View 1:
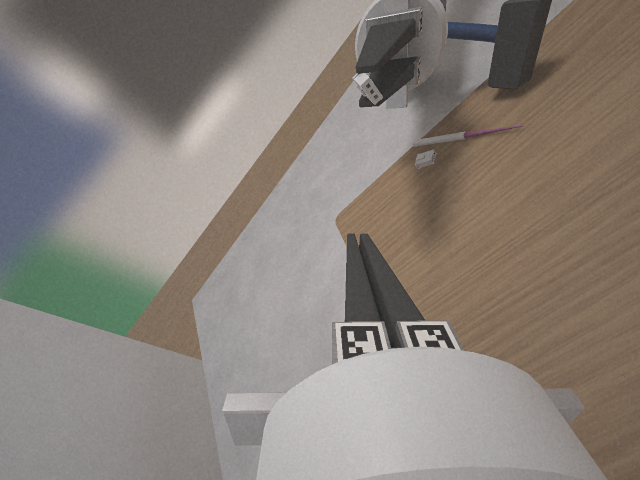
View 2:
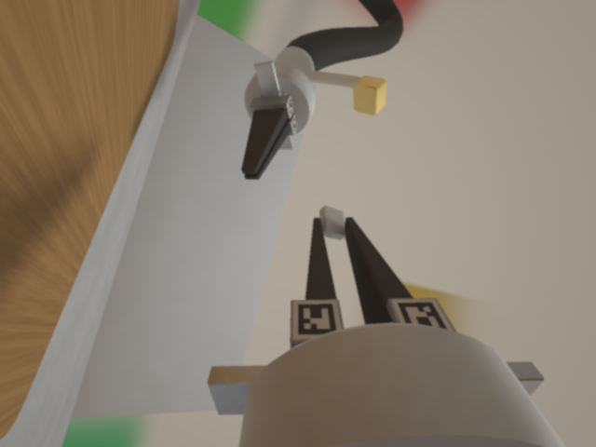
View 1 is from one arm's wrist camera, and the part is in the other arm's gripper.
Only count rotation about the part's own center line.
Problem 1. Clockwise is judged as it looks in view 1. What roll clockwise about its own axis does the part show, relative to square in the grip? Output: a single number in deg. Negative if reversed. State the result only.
-31.2
